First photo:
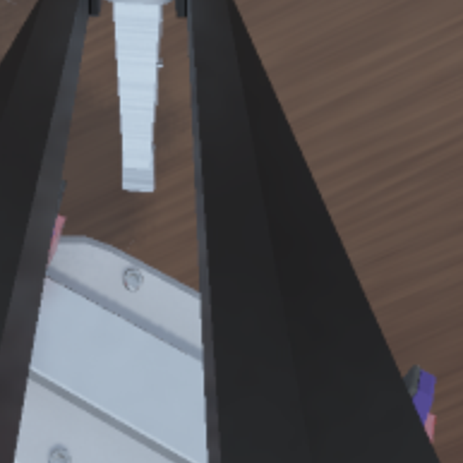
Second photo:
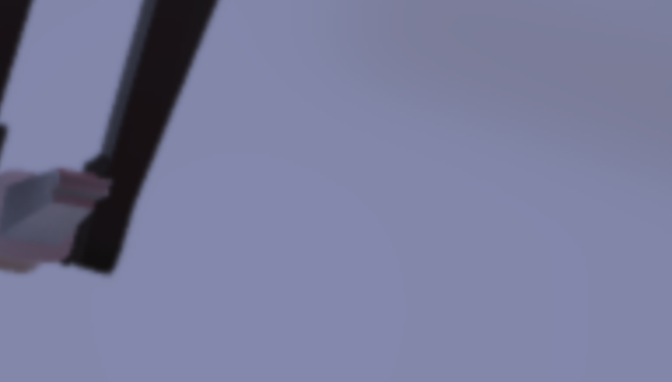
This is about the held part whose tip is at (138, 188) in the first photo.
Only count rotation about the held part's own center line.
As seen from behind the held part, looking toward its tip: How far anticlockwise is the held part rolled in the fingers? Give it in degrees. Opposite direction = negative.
-6.7
